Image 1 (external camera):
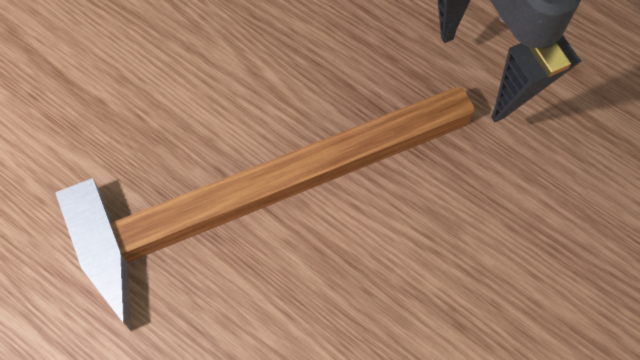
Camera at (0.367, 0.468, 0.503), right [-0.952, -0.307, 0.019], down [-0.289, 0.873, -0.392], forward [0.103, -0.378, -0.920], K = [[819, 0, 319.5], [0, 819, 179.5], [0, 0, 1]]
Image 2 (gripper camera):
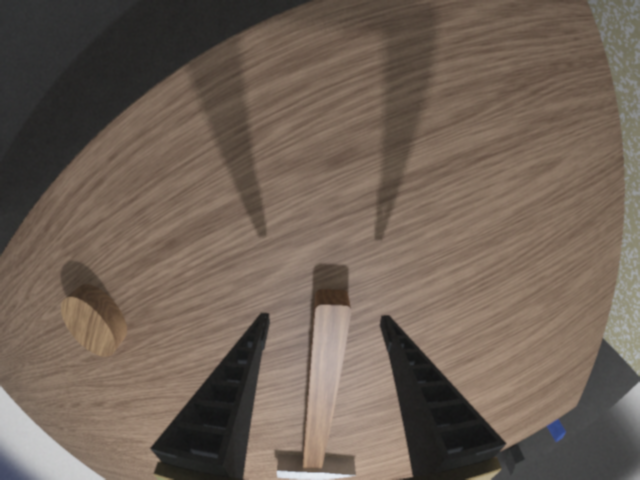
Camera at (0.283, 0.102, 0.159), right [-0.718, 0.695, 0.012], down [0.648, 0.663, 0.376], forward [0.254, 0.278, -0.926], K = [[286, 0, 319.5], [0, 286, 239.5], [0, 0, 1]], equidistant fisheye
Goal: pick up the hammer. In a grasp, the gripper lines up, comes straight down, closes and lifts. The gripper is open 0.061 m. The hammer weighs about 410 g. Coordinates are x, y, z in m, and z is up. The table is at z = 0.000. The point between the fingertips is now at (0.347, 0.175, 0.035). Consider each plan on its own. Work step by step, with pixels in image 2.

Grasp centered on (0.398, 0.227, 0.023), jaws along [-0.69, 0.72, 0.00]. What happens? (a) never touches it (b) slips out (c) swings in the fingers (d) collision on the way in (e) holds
Open fingertips: (281, 384) and (364, 385)
Their height above the table: 0.023 m
Way in: clear.
Between the pads: nothing. They close 0.004 m short of it.
Answer: a

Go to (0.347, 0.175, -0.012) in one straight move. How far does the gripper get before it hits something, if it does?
Path of the gripper's tip: (325, 320) to (323, 277)
Height above the table: 0.035 m to -0.012 m
After 0.036 m, a finger hits the table at (276, 280).
Answer: About 0.036 m

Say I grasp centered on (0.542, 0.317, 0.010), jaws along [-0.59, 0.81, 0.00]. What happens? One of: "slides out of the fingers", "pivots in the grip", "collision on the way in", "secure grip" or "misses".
Open fingertips: (261, 454) and (313, 460)
Their height above the table: 0.010 m
Way in: a finger hits the hammer at (313, 466).
Answer: collision on the way in

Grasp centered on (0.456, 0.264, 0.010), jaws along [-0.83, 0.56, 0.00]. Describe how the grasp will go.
Open fingertips: (273, 420) and (338, 414)
Their height above the table: 0.010 m
Way in: clear.
The fingers overlap it by 0.009 m from their tips.
Width at the pads: 0.023 m
Once gripped, the pads press on it about 10° from head-on.
Weight: about 410 g
Center of mass: (310, 461), 0.105 m horizontally from the middle of where it's gripped
That's more twist than the pads can resist.
Answer: It swings in the fingers, since they grip too far from its center of mass.

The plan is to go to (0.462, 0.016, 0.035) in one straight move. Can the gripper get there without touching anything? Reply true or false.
Path of the gripper's tip: (325, 320) to (49, 258)
Height above the table: 0.035 m to 0.035 m
Nothing is in the way.
Answer: true

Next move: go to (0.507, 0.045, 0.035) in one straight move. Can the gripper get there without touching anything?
Path of the gripper's tip: (325, 320) to (64, 316)
Height above the table: 0.035 m to 0.035 m
Nothing is in the way.
Answer: Yes
